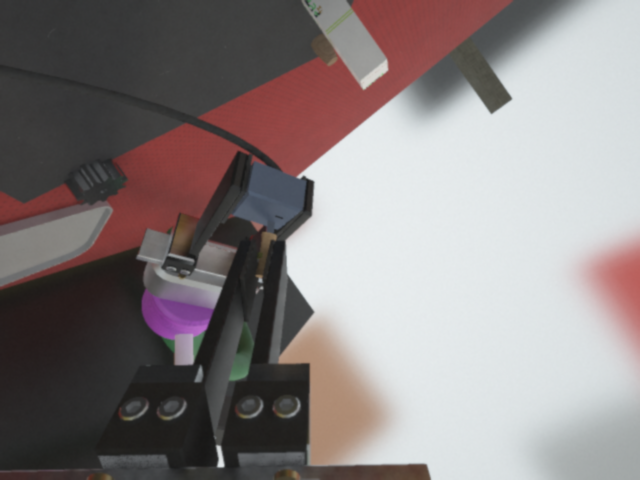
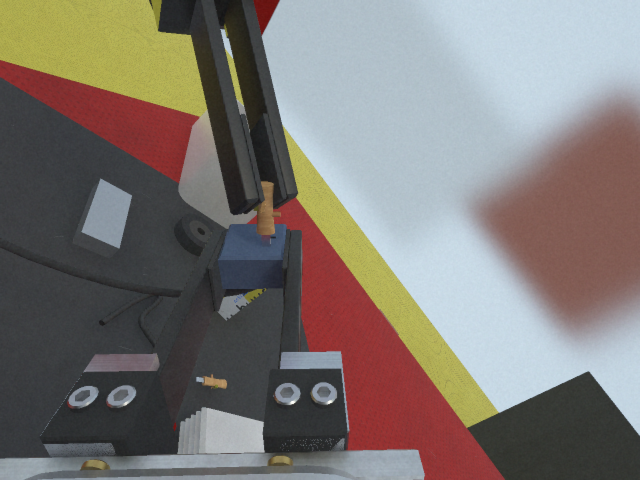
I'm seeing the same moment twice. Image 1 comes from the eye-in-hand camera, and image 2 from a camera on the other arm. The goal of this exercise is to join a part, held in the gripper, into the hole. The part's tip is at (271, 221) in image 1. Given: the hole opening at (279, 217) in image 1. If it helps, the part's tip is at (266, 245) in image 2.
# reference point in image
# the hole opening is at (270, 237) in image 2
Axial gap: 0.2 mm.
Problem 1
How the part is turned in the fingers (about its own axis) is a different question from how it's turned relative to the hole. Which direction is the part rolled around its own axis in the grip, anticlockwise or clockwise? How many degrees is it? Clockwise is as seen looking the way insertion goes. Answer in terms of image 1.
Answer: Hard to tell from this view: somewhere between 57° clockwise and 9° clockwise. A closer look or another angle would help.
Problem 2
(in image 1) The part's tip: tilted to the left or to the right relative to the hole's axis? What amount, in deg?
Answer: left, 1°
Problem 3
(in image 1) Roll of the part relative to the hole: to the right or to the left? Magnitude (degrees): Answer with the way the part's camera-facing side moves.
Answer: Hard to tell from this view: somewhere between 30° left and 18° right. I'd look again from closer, or from another side.
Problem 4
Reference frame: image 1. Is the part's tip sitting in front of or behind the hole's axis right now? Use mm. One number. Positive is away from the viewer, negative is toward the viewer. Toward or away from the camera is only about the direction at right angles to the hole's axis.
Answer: 5.8
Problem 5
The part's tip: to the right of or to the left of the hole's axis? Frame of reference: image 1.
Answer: left
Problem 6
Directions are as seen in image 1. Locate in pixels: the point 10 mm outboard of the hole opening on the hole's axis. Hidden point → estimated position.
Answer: (275, 236)
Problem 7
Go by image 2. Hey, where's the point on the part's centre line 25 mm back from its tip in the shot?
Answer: (263, 189)
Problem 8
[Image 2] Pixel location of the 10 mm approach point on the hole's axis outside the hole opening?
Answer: (269, 216)
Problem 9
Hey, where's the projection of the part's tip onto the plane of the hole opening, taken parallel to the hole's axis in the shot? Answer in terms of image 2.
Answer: (266, 246)
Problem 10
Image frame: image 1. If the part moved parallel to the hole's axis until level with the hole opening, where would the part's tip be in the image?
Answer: (271, 221)
